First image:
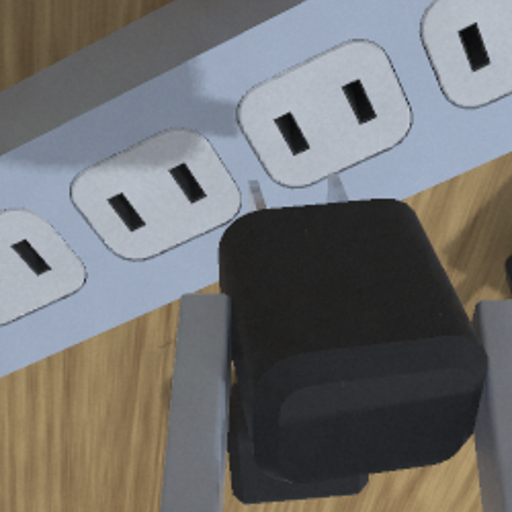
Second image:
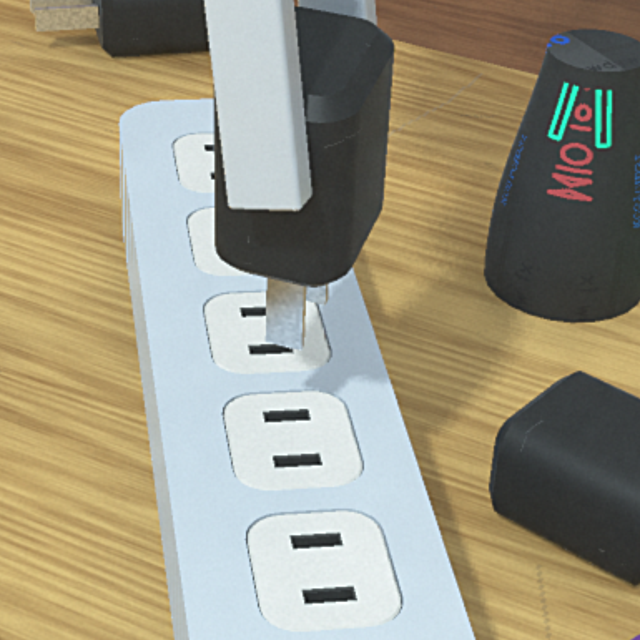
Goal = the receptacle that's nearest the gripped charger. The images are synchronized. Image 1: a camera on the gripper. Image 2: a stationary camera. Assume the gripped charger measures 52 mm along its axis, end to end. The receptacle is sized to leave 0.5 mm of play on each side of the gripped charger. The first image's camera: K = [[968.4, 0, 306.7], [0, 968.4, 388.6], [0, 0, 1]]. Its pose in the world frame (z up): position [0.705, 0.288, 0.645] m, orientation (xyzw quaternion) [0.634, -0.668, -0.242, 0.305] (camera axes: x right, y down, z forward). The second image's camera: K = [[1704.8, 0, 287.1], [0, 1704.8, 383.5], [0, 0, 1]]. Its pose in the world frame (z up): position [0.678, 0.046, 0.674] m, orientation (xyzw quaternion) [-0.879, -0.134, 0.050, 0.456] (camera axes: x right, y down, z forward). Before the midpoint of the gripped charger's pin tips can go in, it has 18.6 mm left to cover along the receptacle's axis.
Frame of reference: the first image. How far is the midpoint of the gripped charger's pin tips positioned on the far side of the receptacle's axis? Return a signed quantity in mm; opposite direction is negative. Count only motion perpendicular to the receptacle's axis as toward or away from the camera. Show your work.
The first image: tip at (292, 192), receptacle at (325, 118)
The second image: tip at (297, 322), receptacle at (291, 437)
Let g be the gap along the axis, d the offset away from the first image's camera, and s the offset to the right in the first image
s ≈ -7.6 mm
In the first image it looks 9.9 mm out along the axis: 0.51 g + 0.86 d + 0.04 s = 9.9
In the second image it looks 19.4 mm out along the axis: 0.8 g + 0.06 d - 0.6 s = 19.4
Solving: g = 18.5 mm, d = 0.9 mm
Final answer: 0.9
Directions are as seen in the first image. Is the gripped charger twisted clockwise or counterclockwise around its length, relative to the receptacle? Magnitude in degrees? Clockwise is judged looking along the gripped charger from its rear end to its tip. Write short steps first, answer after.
Across its tip, its midline runs from (248, 196) to (335, 188)
Matched to the receptacle, that would run from (253, 213) to (332, 171)
So it's rolled about 27° clockwise
Final answer: 27° clockwise
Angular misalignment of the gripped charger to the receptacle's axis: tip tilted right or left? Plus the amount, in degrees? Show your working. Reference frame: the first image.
Tip at (292, 192)
50 mm back along its center line: (370, 414)
If it were straight, that would be at (329, 424)
The difference has a component of 42.9 px right
At about 8.17 px/mm, that's 42.9 / 8.17 = 5.3 mm
Its rear end leans asin(5.3 / 50) = 6° that way, so its tip points left
Final answer: 6° left
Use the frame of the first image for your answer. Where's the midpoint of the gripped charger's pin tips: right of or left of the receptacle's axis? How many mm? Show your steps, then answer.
Tip at (292, 192), receptacle at (325, 118)
Gap along the axis ≈ 18.6 mm
Pushed straight in, it lands at (282, 131)
Its miss has a component of 44.6 px left
Scale that way ≈ 5.84 px/mm
Offset = 44.6 / 5.84 = 7.6 mm
Final answer: 7.6 mm left
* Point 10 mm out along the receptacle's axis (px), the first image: (332, 149)
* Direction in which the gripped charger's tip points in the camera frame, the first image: [-0.20, -0.69, 0.70]
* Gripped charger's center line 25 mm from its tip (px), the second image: (301, 200)
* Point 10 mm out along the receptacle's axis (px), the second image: (294, 390)
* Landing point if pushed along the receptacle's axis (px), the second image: (293, 411)
